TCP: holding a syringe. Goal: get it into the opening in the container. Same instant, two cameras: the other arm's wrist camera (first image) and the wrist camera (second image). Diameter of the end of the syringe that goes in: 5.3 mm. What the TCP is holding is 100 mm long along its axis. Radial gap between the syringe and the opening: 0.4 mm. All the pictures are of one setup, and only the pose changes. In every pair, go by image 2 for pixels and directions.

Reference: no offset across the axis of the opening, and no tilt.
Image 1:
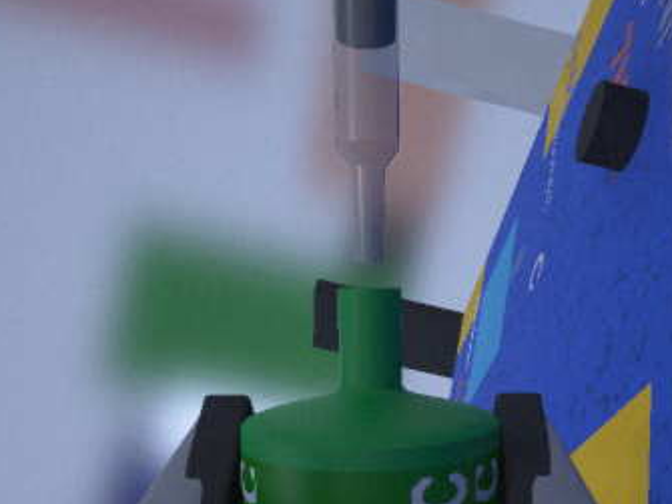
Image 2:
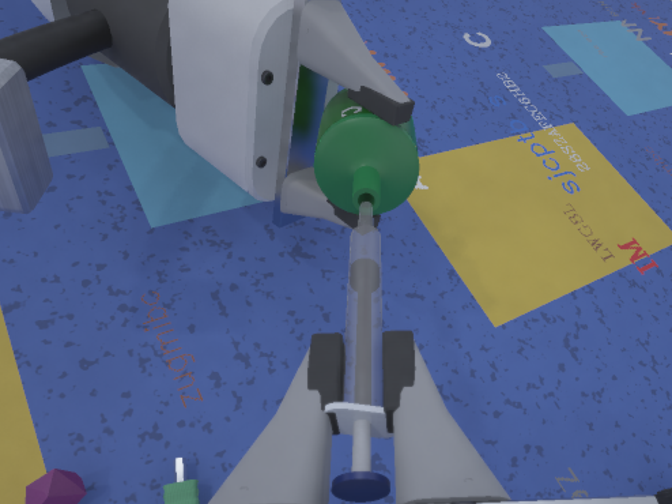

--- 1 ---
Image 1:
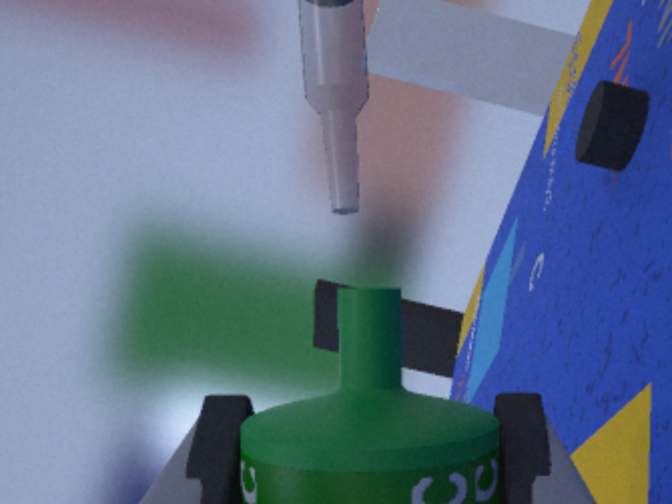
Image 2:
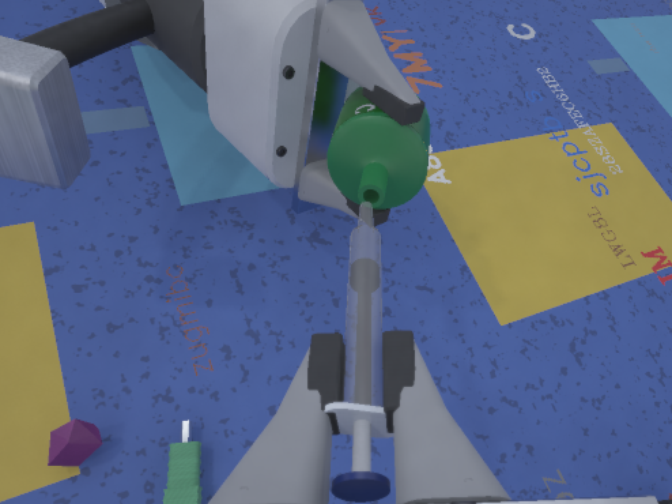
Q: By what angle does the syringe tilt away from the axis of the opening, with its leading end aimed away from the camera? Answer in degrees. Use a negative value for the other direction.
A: 3
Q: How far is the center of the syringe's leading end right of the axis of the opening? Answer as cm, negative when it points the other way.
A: -0.10
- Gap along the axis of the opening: 1.17 cm

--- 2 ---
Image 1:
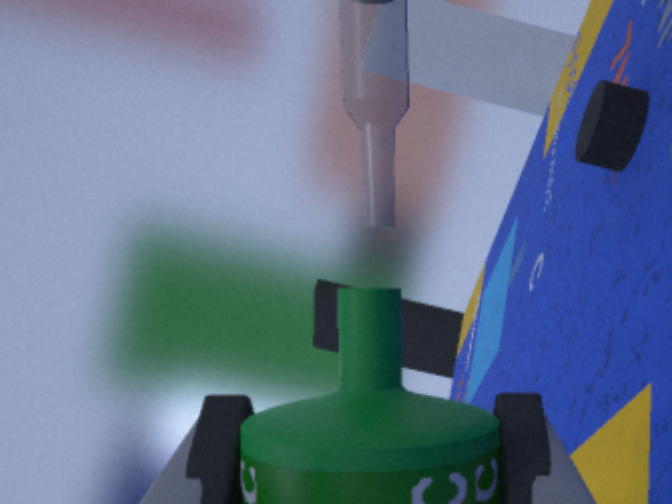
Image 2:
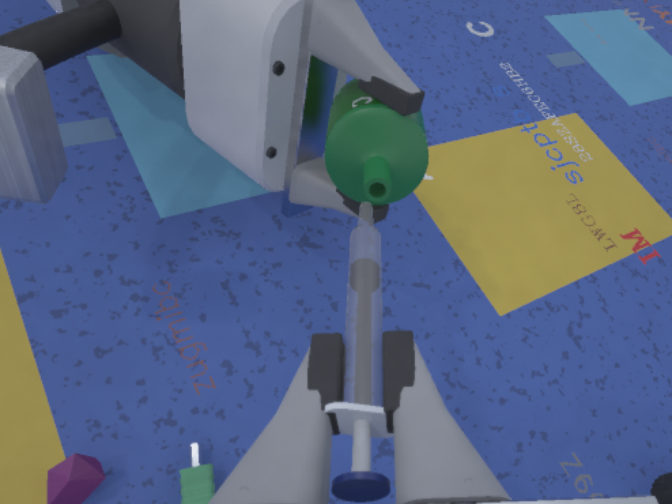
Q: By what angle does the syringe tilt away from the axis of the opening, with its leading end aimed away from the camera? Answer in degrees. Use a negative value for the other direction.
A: 1
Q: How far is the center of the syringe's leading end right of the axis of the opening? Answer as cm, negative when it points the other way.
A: -0.40
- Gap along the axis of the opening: 0.89 cm

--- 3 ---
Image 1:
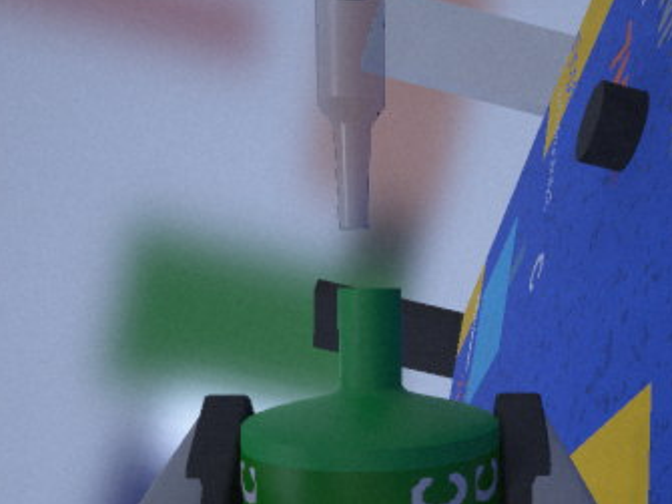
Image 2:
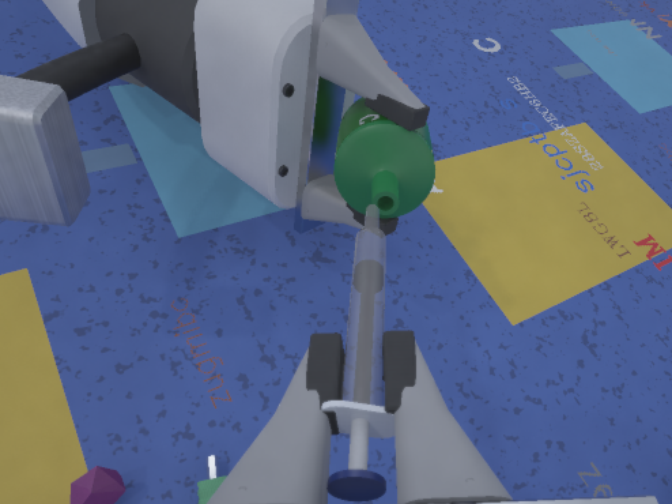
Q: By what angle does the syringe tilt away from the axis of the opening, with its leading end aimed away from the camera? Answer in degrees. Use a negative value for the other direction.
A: 0
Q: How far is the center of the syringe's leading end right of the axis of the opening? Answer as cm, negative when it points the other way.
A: -0.46
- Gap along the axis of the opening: 0.86 cm
